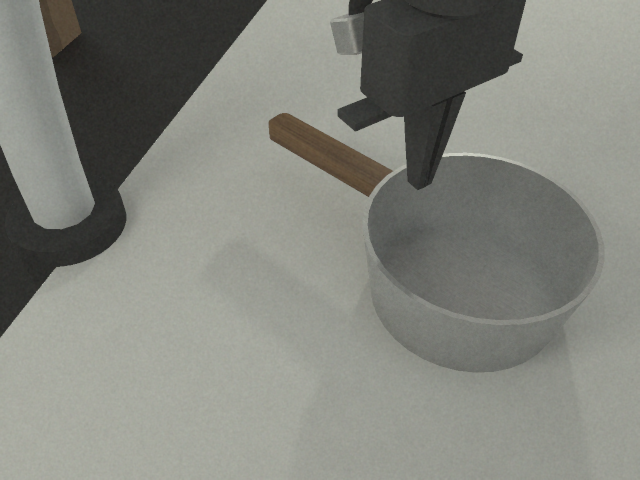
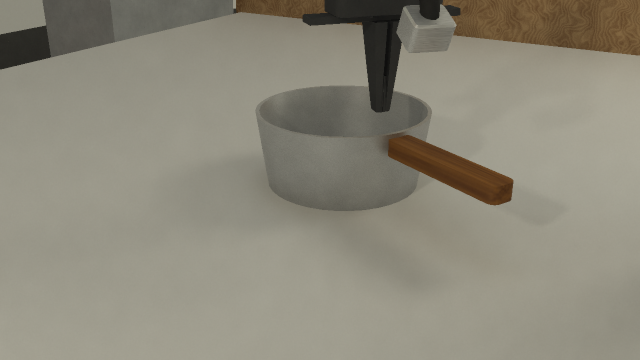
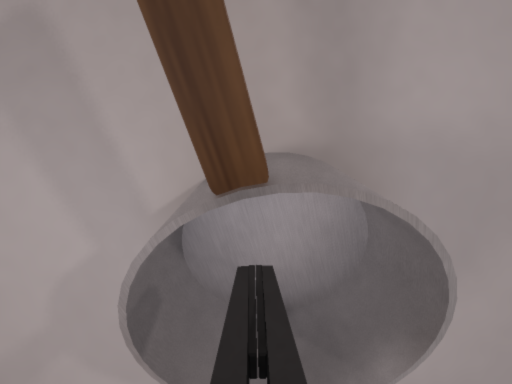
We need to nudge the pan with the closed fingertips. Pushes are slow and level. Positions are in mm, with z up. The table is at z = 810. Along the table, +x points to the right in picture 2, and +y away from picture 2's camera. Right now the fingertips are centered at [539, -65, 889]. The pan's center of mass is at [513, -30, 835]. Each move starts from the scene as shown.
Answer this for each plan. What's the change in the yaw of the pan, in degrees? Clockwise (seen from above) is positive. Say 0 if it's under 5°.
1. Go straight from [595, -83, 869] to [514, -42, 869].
11
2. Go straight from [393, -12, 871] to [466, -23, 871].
0
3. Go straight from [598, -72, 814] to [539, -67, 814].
17
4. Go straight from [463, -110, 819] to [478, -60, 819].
12
